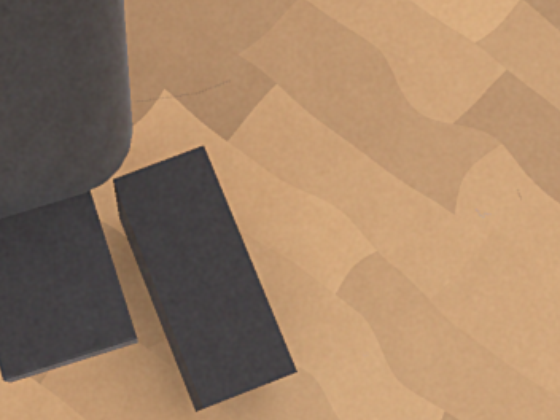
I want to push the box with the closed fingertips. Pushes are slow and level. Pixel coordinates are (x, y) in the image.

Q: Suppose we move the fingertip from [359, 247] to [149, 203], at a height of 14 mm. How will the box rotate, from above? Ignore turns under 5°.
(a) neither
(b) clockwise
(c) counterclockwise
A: c

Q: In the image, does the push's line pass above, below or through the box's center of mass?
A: Above it

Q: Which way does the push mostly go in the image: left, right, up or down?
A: left
